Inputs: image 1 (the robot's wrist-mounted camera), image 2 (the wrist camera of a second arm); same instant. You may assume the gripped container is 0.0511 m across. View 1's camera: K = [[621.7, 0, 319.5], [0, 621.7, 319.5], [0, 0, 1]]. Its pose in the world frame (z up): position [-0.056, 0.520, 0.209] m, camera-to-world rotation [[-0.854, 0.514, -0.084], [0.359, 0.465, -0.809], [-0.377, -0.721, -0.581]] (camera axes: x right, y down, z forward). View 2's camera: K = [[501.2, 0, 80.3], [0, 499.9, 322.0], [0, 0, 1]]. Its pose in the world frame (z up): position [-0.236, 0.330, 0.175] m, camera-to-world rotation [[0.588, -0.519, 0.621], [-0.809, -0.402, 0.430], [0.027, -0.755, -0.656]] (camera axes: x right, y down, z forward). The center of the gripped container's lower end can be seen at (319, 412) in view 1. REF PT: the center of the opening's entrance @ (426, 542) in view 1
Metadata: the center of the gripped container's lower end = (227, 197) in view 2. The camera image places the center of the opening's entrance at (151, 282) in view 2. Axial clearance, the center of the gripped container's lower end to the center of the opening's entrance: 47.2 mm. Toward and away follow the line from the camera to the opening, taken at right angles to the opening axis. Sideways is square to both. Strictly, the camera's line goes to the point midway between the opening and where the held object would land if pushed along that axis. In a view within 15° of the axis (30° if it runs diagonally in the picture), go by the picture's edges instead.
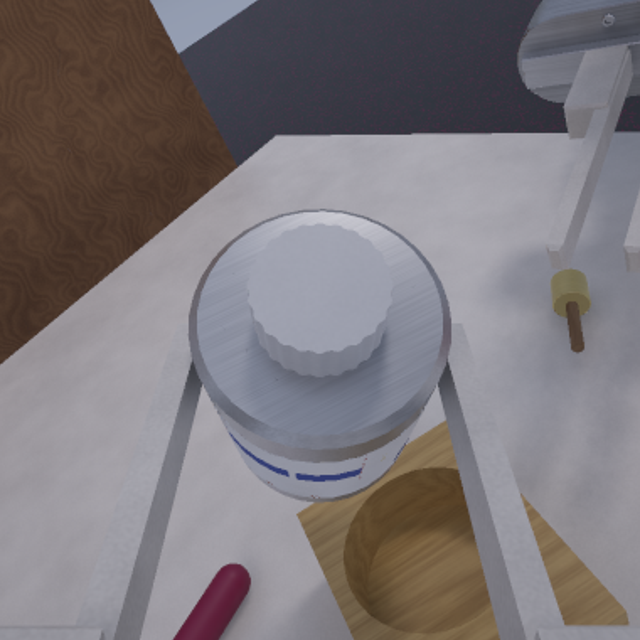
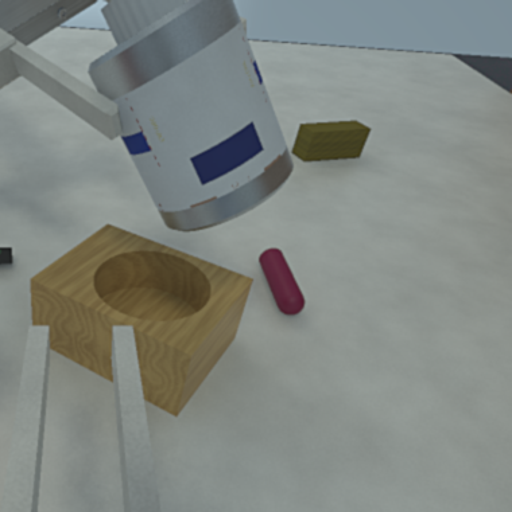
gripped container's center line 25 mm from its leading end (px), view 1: (319, 384)
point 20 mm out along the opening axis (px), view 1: (407, 506)
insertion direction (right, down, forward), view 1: [0.38, 0.72, 0.58]
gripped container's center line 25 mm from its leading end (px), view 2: (201, 138)
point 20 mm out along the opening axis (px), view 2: (157, 245)
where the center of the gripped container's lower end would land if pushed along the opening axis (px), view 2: (204, 293)
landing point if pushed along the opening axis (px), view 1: (373, 502)

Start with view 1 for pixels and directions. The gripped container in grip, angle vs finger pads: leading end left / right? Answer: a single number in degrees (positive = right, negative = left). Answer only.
0.0

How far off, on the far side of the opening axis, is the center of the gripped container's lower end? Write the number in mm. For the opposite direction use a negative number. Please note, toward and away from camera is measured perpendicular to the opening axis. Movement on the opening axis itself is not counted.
+22.6

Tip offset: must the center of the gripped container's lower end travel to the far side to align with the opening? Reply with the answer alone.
no

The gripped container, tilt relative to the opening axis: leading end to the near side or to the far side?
far side

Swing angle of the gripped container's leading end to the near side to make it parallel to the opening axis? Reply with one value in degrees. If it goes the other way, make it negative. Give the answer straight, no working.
+32.9
